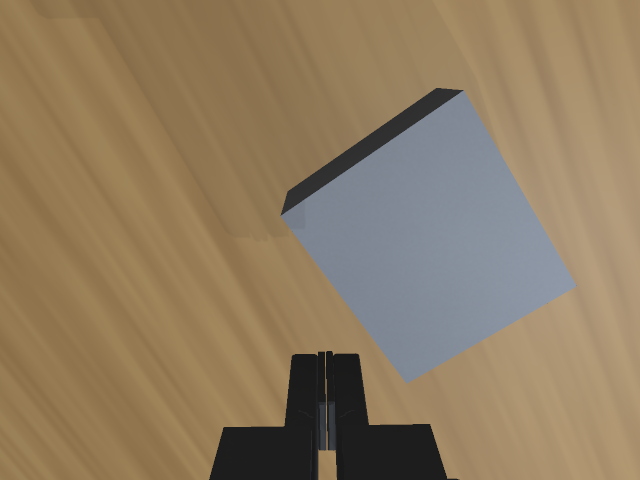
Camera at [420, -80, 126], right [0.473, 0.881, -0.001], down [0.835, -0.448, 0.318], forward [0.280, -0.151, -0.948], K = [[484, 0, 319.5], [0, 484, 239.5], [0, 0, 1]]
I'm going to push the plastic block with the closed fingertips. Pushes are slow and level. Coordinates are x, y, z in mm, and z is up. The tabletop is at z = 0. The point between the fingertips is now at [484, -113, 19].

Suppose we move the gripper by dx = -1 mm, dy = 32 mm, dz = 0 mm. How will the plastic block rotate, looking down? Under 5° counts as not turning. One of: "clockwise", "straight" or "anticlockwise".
anticlockwise

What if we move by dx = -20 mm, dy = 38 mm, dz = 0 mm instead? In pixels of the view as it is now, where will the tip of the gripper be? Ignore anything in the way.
[431, 242]
